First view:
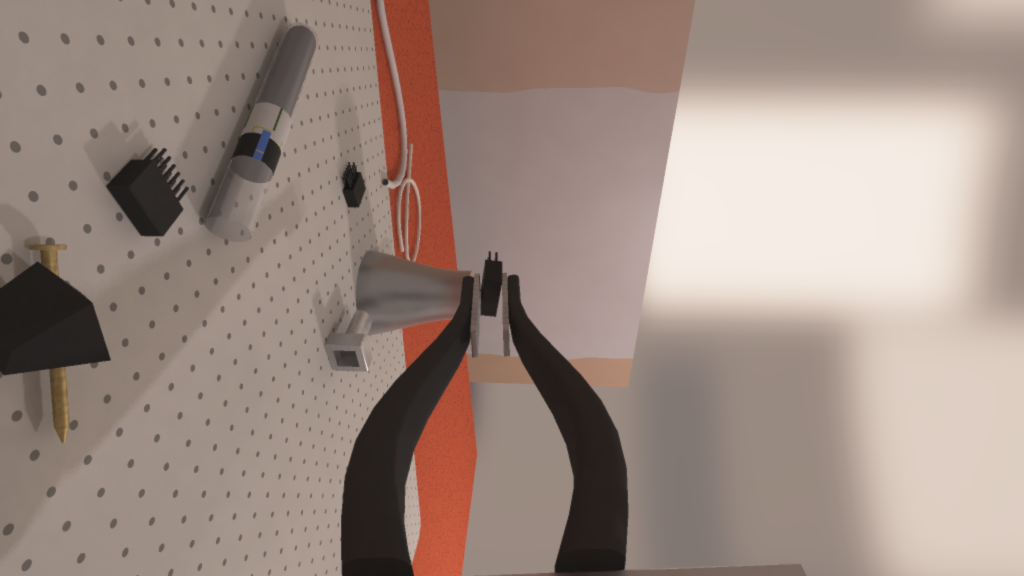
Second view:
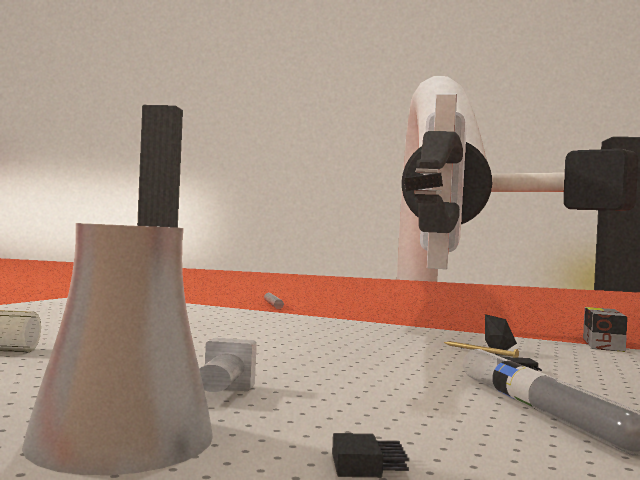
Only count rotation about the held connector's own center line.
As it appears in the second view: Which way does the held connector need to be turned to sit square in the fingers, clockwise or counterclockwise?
clockwise
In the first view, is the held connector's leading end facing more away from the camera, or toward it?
away
